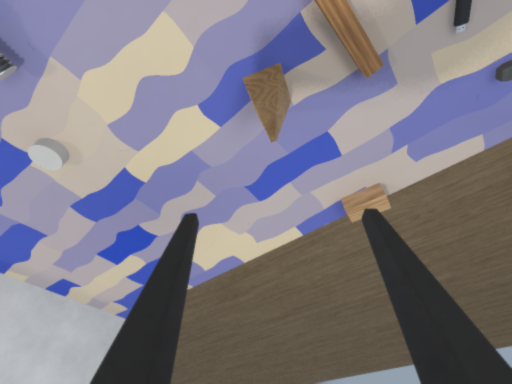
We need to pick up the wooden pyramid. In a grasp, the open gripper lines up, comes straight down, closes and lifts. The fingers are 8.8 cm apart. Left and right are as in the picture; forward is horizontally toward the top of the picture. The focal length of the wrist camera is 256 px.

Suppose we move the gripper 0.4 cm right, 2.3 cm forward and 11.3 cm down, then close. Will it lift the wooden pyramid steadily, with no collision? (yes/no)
no

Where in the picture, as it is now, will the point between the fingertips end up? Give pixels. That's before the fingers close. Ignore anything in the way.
(276, 94)

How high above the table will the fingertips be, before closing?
9.3 cm

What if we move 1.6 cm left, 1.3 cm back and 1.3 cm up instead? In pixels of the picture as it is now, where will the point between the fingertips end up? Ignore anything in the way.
(250, 250)

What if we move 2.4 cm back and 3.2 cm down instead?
(274, 205)

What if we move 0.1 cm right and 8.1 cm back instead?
(274, 291)

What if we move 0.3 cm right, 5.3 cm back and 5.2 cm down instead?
(274, 213)
